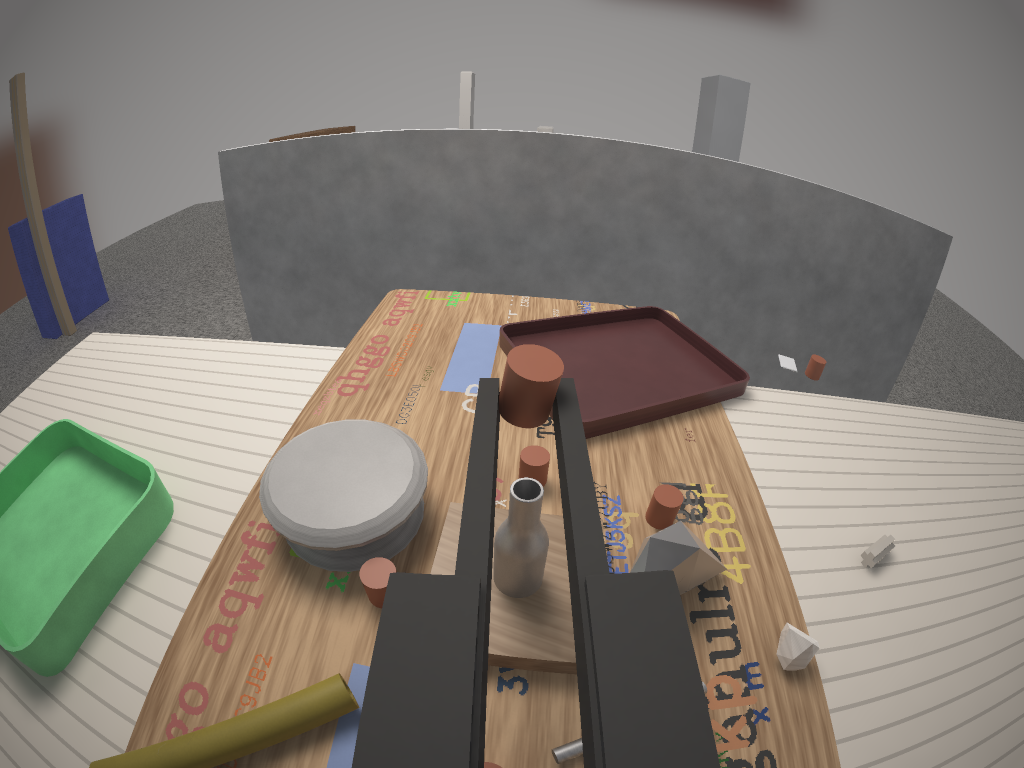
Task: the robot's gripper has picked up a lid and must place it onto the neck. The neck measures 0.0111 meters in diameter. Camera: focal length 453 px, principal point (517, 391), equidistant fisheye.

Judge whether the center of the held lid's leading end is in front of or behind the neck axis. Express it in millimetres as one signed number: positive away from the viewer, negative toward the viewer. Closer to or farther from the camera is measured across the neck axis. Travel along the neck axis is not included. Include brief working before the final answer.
Lower end at (523, 409), neck at (527, 489)
Gap along the axis ≈ 28.7 mm
Pushed straight on, it lands at (518, 476)
Its miss has a component of 11.7 px away from the viewer
Scale that way ≈ 2.2 px/mm
Offset = 11.7 / 2.2 = 5.3 mm
=> 5.3

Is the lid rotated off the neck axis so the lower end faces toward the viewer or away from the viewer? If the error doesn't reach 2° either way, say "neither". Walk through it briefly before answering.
If it were straight, the lid would be seen about 52° from end-on
It's seen about 46° from end-on
Its upper end leans 52 - 46 = 6° toward the viewer, so its lower end points away from the viewer
=> away

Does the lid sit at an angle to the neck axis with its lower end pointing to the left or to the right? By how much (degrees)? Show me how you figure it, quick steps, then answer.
Lower end at (523, 409)
10 mm back along its center line: (530, 384)
If it were straight, that would be at (525, 381)
The difference has a component of 4.7 px to the right
At about 3.57 px/mm, that's 4.7 / 3.57 = 1.3 mm
Its upper end leans asin(1.3 / 10) = 7° that way, so its lower end points to the left
=> 7° left
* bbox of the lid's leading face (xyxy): [497, 391, 549, 428]
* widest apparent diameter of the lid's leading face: 53 px
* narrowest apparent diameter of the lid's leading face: 36 px
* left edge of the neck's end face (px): (510, 487)
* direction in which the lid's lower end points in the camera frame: [-0.17, 0.72, 0.67]
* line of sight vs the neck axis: 42°
